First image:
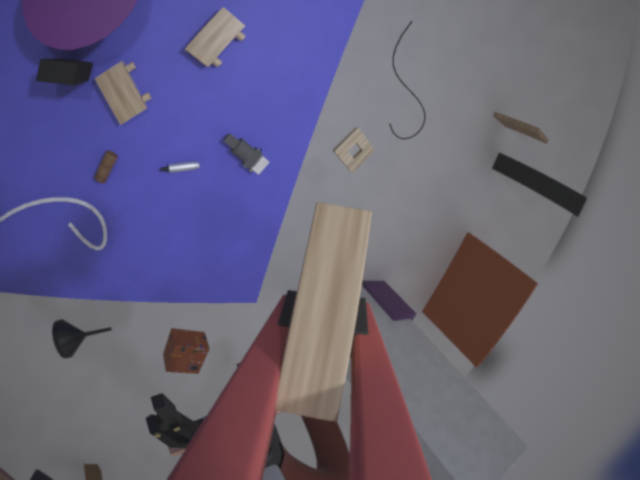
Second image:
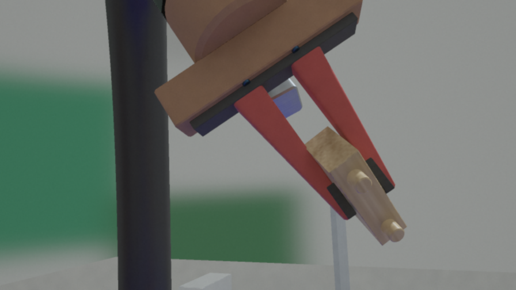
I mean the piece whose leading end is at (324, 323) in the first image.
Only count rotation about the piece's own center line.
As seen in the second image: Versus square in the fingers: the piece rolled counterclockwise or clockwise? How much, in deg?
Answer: Counterclockwise, 5°
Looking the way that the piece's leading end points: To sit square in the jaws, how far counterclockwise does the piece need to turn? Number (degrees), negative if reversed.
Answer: 5
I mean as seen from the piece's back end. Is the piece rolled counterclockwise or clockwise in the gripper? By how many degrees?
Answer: Clockwise, 5°
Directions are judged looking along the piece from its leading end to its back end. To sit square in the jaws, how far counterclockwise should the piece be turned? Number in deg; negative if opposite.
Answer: -5
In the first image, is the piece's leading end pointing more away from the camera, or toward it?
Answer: Away
